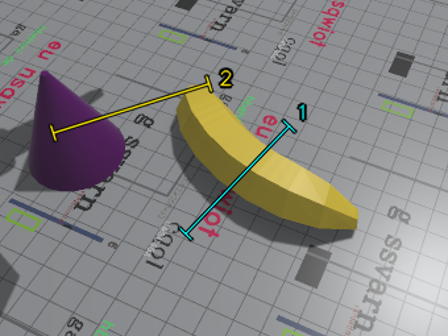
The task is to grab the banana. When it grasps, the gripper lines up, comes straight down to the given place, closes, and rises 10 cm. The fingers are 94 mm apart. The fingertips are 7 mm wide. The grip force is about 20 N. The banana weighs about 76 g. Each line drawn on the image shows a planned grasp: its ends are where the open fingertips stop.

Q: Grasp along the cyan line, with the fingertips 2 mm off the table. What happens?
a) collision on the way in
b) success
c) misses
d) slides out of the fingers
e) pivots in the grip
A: b
